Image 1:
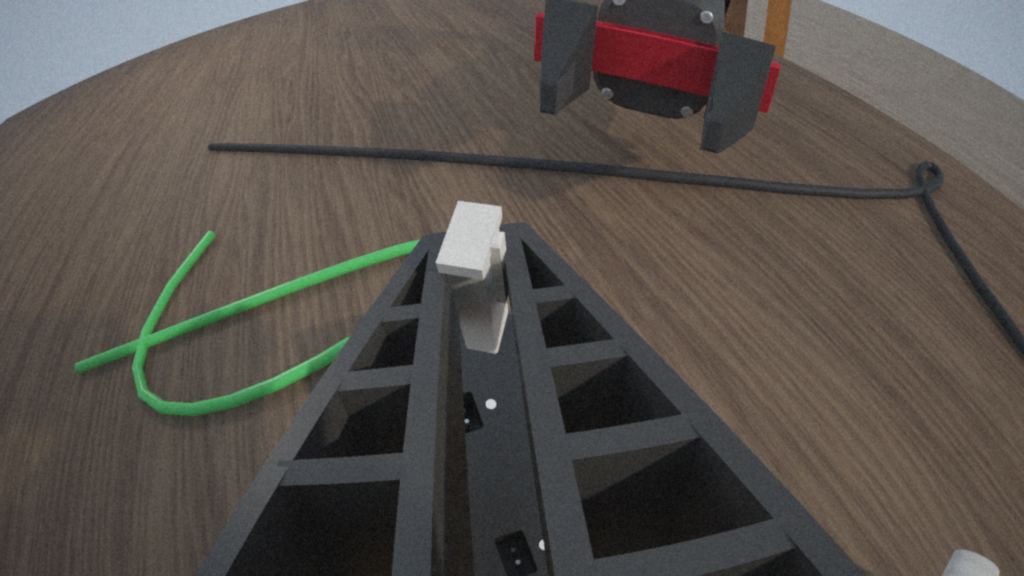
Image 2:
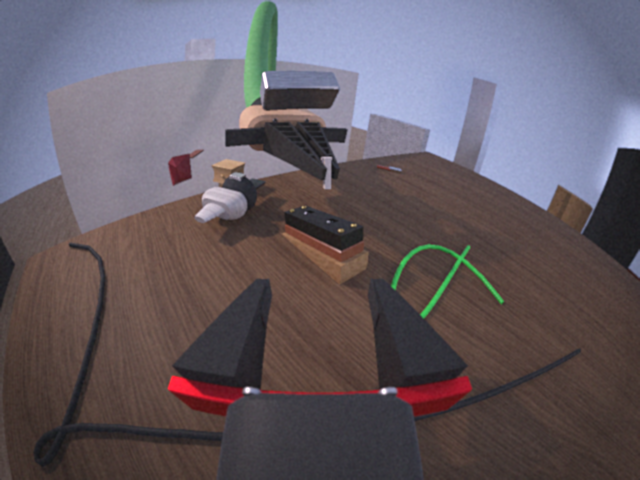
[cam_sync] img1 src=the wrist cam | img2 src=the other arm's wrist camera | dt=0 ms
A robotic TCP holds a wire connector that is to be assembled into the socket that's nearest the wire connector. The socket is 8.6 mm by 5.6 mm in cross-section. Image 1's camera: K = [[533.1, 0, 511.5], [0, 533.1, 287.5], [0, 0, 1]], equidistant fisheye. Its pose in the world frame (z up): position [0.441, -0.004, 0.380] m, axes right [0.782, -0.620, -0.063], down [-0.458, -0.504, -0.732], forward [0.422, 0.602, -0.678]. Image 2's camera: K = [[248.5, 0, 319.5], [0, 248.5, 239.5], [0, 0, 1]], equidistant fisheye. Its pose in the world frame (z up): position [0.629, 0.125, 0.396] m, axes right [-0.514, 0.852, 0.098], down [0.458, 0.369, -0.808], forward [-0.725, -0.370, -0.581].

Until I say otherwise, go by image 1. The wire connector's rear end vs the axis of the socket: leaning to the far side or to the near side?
near side

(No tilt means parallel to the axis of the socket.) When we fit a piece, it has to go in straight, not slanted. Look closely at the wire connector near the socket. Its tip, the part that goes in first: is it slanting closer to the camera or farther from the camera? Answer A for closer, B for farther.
B

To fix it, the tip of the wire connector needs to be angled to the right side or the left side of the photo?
It needs to be angled to the left side.

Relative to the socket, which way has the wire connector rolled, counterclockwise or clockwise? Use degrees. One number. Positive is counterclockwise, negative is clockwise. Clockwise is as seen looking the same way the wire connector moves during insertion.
-32.4

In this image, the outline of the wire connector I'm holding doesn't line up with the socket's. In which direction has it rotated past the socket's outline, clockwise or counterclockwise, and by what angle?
Clockwise, 32.4°.

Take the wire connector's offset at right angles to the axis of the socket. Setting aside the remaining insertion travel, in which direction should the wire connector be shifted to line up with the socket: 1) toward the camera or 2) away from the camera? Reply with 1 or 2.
1

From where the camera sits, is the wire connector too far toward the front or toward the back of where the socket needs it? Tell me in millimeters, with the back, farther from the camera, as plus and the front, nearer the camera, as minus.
+1.9 mm

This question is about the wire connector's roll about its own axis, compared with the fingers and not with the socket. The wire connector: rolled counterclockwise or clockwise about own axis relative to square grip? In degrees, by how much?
clockwise, 19.3°
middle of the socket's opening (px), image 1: (464, 412)
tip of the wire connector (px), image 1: (487, 329)
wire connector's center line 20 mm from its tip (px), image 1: (473, 255)
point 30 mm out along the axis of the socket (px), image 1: (451, 338)
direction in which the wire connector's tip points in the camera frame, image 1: [0.05, 0.53, 0.85]
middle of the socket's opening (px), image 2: (333, 220)
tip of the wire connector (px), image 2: (327, 188)
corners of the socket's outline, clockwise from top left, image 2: (327, 219), (332, 218), (339, 220), (334, 222)
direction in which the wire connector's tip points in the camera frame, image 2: [0.01, 0.93, 0.37]
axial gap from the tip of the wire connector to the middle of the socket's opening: 28.4 mm
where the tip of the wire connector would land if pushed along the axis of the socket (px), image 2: (328, 222)
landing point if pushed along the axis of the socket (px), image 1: (491, 401)

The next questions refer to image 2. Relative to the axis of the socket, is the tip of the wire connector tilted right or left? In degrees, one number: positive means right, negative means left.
-1.7

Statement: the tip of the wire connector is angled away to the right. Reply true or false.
false
